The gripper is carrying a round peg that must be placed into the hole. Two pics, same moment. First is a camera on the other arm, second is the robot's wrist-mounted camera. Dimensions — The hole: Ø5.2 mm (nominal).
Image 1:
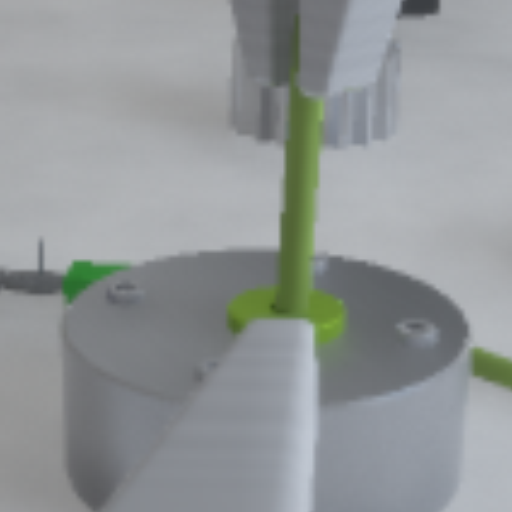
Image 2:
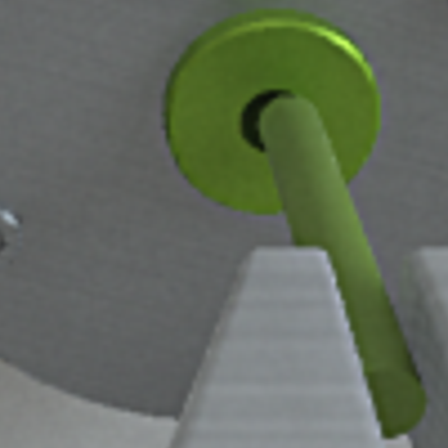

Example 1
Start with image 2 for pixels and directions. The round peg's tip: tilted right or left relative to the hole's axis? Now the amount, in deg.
1 degree left

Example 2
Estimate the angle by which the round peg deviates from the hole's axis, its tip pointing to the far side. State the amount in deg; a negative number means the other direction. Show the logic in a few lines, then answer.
Tip at (289, 123)
30 mm back along its center line: (351, 305)
If it were straight, that would be at (351, 324)
The difference has a component of 17.8 px to the near side
At about 13.17 px/mm, that's 17.8 / 13.17 = 1.4 mm
Its rear end leans asin(1.4 / 30) = 3° that way, so its tip points to the far side
Answer: +3
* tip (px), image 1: (292, 307)
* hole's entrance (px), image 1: (286, 306)
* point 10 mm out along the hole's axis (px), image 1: (288, 241)
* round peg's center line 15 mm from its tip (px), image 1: (299, 207)
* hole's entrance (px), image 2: (273, 121)
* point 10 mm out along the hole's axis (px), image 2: (291, 179)
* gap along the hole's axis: 0.3 mm
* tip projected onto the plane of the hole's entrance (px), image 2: (288, 122)
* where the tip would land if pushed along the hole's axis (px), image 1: (292, 309)

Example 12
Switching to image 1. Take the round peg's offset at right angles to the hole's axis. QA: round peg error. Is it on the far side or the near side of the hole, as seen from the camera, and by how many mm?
Near side, 0.8 mm

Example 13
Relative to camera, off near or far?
Near
